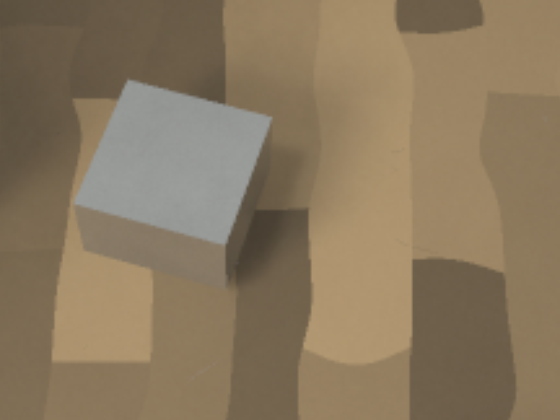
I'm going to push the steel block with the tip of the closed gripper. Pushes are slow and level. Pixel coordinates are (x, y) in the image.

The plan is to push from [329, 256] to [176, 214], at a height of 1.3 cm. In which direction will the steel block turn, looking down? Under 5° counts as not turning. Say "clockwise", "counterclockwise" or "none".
clockwise
